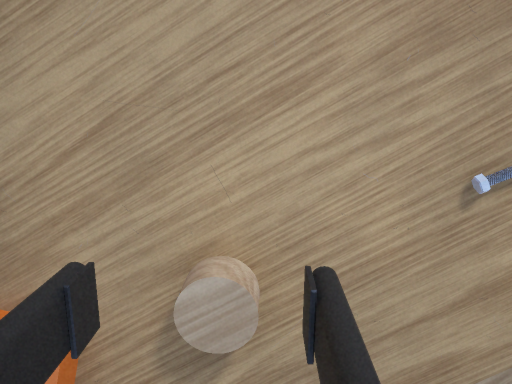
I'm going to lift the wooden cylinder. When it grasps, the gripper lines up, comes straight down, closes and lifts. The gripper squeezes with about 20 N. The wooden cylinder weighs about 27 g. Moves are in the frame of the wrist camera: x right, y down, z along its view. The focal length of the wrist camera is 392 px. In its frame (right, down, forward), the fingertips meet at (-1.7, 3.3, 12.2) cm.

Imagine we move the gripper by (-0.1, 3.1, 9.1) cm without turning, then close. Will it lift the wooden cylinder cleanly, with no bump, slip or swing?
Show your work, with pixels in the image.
Open fingertips: (164, 308) and (281, 310)
Their height above the table: 2.3 cm
Way in: clear.
The fingers overlap it by 0.5 cm from their tips.
Width at the pads: 4.4 cm
Once gripped, the pads press on it head-on.
Weight: about 27 g
Center of mass: (219, 302), 0.1 cm horizontally from the middle of where it's gripped
The pads can hold that.
Answer: Yes.

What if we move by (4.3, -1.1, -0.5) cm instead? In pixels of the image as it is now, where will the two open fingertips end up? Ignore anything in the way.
(235, 264) and (451, 268)

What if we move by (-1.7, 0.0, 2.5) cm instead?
(79, 277) and (249, 280)

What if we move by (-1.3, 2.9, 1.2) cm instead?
(73, 368) and (259, 372)

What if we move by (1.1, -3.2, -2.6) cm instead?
(98, 191) and (361, 195)

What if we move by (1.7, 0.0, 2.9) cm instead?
(171, 275) and (338, 278)

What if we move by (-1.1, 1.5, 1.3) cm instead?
(80, 327) and (265, 331)

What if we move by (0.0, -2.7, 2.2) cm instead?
(122, 205) and (296, 208)
